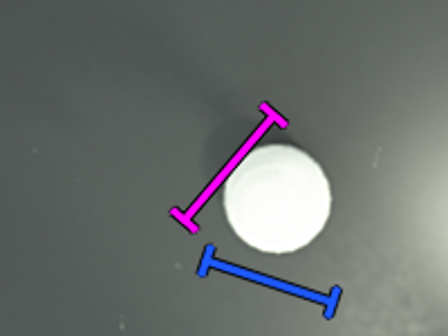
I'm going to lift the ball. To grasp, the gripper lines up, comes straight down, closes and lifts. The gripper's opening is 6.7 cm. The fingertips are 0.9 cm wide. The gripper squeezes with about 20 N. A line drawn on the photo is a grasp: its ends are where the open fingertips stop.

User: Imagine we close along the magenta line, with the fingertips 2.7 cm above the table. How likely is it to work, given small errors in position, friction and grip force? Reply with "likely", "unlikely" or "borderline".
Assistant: unlikely
